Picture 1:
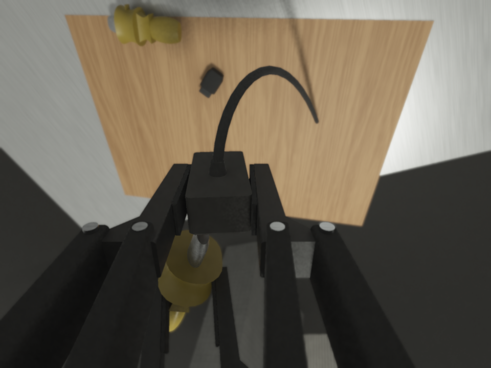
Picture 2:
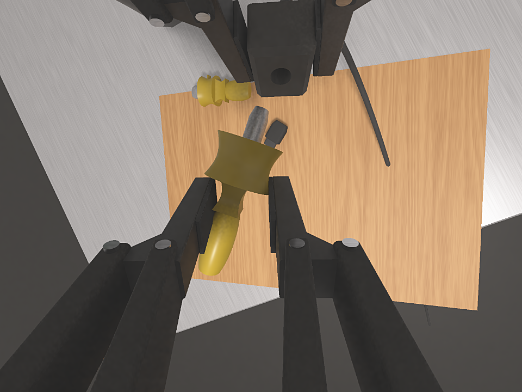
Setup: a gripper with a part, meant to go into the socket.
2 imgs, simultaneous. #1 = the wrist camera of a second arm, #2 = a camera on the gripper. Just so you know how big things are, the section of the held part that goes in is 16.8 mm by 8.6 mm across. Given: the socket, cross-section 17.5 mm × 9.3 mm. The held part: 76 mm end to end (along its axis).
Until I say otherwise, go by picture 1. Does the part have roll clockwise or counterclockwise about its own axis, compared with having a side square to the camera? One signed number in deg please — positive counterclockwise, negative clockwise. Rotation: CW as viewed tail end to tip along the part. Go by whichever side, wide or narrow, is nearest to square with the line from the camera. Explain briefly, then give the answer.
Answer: Across its tip, its midline runs from [196, 234] to [209, 236]
Square to the camera, that would run from [197, 232] to [209, 237]
So it's rolled about 16° clockwise
=> -16
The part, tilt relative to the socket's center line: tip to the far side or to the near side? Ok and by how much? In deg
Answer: near side, 8 deg
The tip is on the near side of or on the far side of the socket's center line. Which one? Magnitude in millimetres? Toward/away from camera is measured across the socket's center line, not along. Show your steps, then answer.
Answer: Picture 1: tip at [203, 235], socket at [219, 209]
Picture 2: tip at [261, 109], socket at [280, 76]
Let g be the gap along the axis, d the offset away from picture 1's camera, and s the offset to the right in picture 1
s ≈ -8.6 mm
In picture 1 it looks 12.2 mm out along the axis: 0.84 g - 0.54 d - 0.02 s = 12.2
In picture 2 it looks 12.9 mm out along the axis: 0.92 g + 0.39 d + 0.02 s = 12.9
Solving: g = 14.3 mm, d = -0.1 mm
=> near side, 0.1 mm
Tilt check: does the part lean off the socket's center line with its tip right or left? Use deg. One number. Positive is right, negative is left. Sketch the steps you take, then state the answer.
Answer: Tip at [203, 235]
50 mm back along its center line: [179, 293]
If it were straight, that would be at [208, 304]
The difference has a component of 29.1 px left
At about 1.74 px/mm, that's 29.1 / 1.74 = 16.7 mm
Its tail end leans asin(16.7 / 50) = 20° that way, so its tip points right
=> +20
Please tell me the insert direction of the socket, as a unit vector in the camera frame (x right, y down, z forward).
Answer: [0.00, -0.89, -0.46]
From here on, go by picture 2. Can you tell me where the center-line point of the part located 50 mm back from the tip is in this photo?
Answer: [226, 216]
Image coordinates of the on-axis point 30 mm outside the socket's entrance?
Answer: [281, 144]
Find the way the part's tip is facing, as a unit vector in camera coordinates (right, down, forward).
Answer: [0.32, -0.94, -0.11]
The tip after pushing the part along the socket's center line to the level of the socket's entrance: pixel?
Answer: [261, 77]
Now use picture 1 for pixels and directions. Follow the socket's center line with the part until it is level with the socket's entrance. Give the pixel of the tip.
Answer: [201, 211]
